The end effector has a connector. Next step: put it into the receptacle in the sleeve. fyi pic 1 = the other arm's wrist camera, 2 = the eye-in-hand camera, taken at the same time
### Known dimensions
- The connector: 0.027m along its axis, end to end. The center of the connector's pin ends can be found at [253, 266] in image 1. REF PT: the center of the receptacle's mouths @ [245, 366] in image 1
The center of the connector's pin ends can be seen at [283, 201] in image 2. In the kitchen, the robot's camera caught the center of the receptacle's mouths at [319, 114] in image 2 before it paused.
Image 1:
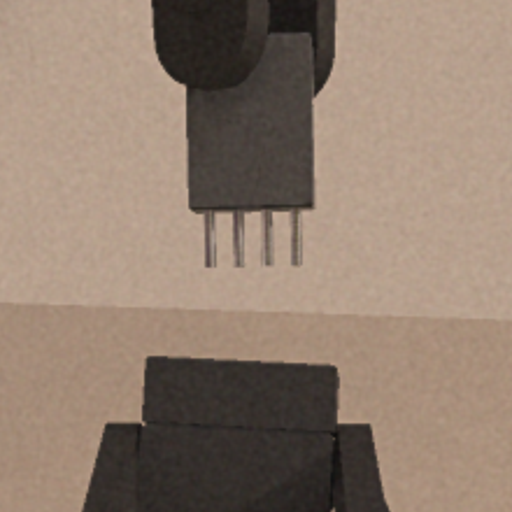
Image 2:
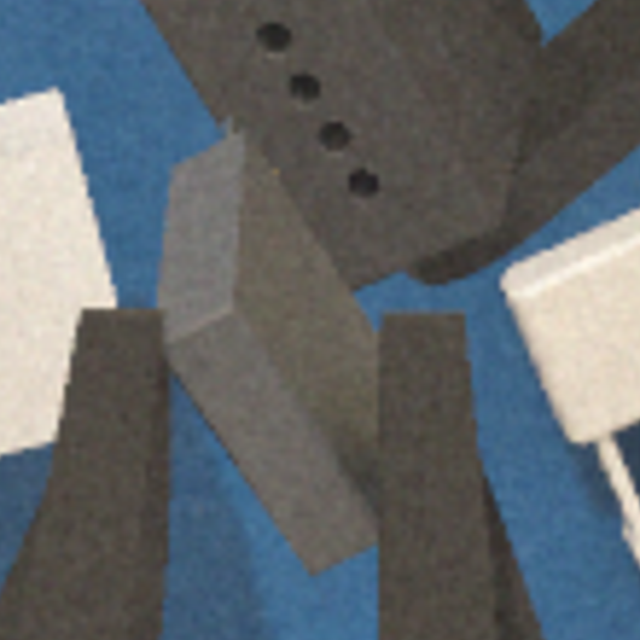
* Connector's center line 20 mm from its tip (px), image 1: [250, 98]
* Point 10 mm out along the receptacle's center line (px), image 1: [250, 284]
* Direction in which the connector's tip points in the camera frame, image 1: [0.02, 1.00, 0.07]
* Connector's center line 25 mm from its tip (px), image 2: [273, 424]
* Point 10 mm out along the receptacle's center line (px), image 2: [292, 187]
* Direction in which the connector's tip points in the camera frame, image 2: [-0.01, -0.47, 0.88]
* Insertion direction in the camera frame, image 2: [0.12, -0.47, 0.87]
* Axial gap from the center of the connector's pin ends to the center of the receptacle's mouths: 12.2 mm
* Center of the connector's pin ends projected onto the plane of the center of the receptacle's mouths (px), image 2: [316, 112]
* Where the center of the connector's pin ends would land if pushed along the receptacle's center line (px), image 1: [247, 366]
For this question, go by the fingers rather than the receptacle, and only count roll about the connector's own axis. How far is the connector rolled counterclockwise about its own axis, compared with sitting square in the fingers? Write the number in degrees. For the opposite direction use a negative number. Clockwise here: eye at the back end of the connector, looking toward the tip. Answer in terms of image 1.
30
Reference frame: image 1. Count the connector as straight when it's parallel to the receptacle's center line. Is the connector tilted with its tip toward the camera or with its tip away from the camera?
It's tilted 6° with its tip away from the camera.
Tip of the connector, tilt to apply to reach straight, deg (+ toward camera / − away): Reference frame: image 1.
6°
